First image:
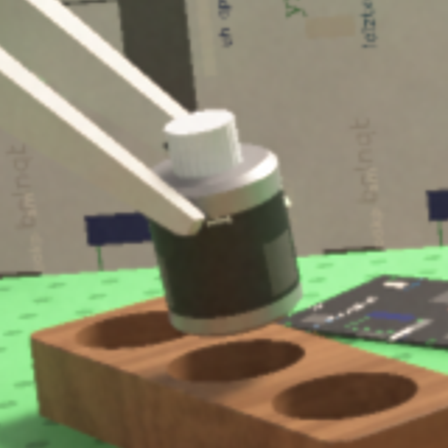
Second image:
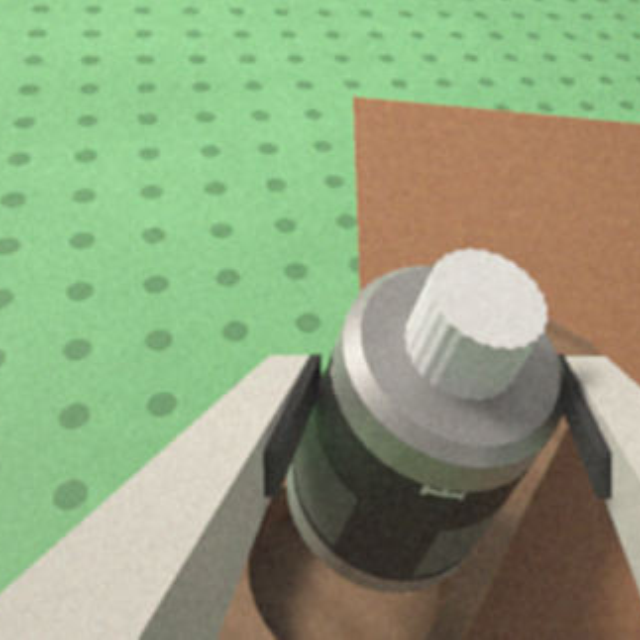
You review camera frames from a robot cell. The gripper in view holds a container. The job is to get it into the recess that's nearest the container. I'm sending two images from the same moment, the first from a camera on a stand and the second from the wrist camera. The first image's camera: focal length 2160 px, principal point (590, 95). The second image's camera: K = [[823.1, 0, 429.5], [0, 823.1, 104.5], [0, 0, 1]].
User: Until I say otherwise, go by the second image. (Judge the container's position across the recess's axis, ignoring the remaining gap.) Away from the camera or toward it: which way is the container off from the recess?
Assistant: away
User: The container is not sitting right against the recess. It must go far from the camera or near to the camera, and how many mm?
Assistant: Near to the camera, by 4.9 mm.
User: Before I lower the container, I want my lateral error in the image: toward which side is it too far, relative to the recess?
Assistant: The right.
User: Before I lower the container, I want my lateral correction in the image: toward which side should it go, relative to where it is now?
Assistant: The left.
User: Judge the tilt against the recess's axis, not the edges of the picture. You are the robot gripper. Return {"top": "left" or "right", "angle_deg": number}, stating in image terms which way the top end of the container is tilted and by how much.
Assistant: {"top": "right", "angle_deg": 8}
